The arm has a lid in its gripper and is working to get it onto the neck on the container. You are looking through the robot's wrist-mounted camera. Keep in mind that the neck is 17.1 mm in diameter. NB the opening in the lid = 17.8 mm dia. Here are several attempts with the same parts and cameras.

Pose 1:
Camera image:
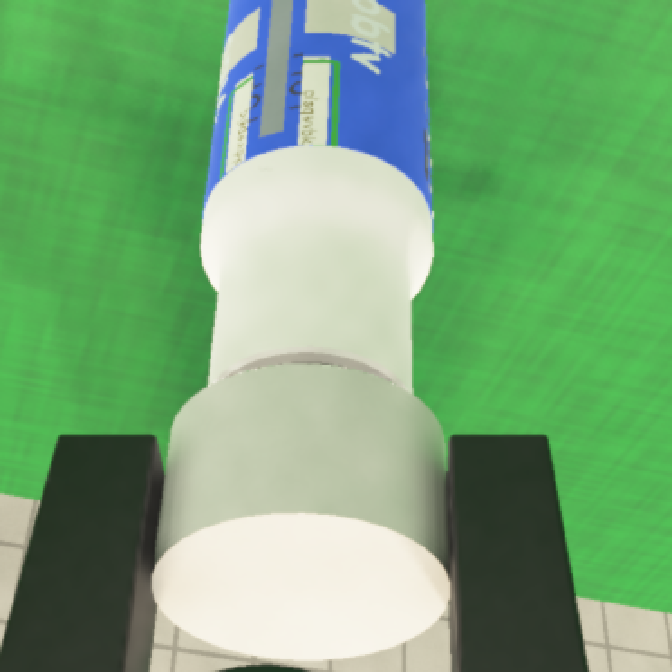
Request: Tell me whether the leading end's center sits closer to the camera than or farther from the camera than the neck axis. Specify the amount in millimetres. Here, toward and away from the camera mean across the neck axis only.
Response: 0.0 mm

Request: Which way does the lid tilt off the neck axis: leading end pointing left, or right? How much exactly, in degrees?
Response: 0 deg
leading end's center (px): (308, 444)

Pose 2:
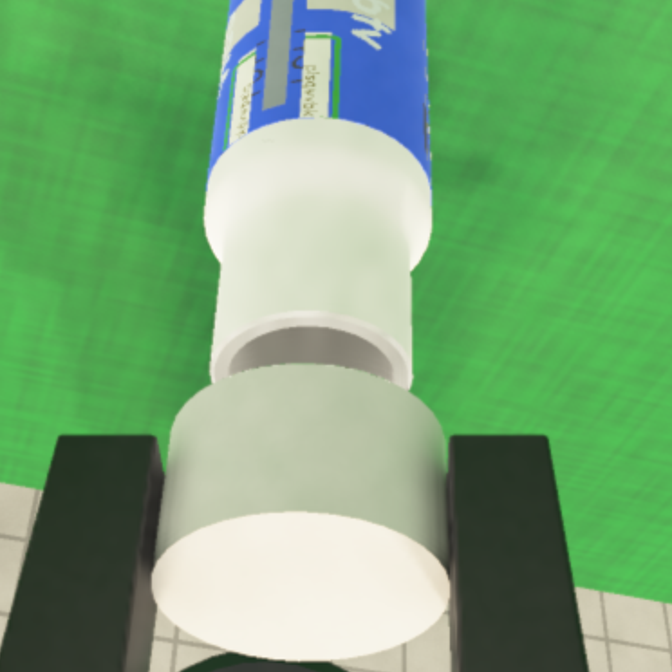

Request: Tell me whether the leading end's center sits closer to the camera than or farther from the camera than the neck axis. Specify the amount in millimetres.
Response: farther, 0.1 mm

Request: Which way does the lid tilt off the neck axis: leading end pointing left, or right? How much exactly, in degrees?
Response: 0 deg
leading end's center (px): (308, 444)

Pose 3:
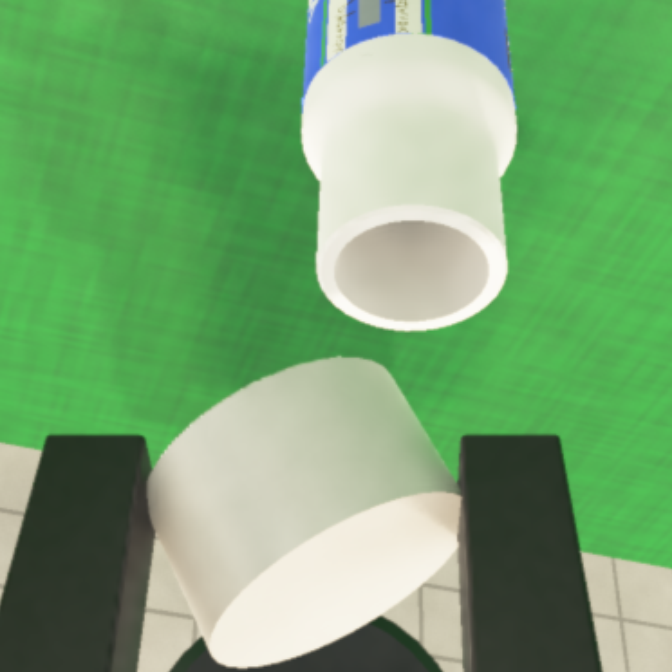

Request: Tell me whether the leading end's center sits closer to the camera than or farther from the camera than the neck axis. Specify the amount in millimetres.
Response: farther, 0.5 mm

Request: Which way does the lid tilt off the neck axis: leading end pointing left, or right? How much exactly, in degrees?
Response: left, 28 deg
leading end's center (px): (271, 444)

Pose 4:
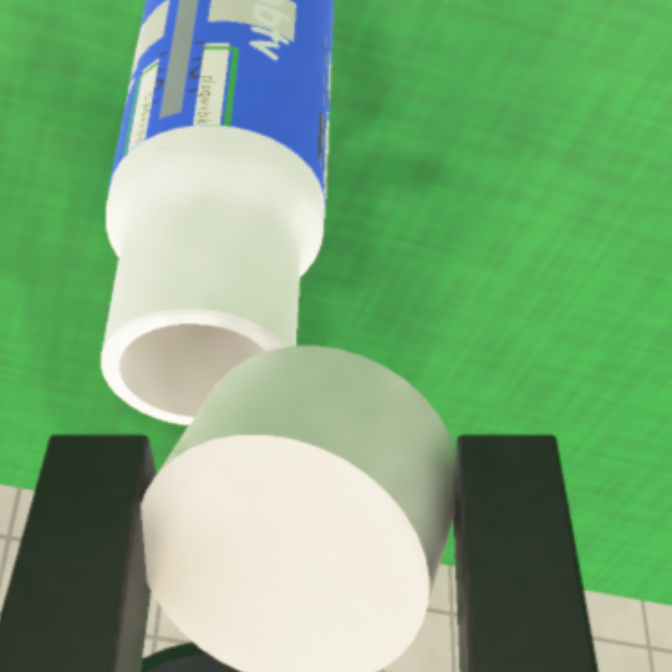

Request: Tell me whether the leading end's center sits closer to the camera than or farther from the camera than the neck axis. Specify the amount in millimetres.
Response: closer, 4.8 mm

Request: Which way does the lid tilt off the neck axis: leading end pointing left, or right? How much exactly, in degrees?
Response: right, 15 deg
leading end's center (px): (326, 463)
